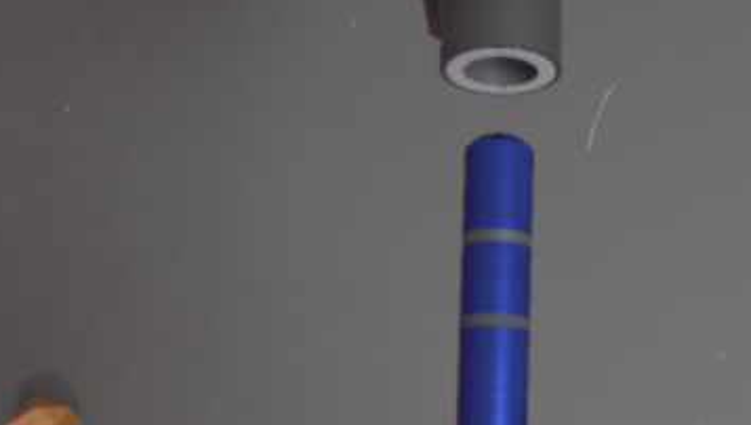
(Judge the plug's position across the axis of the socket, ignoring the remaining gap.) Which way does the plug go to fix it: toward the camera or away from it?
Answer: Away from the camera, 2.4 mm.
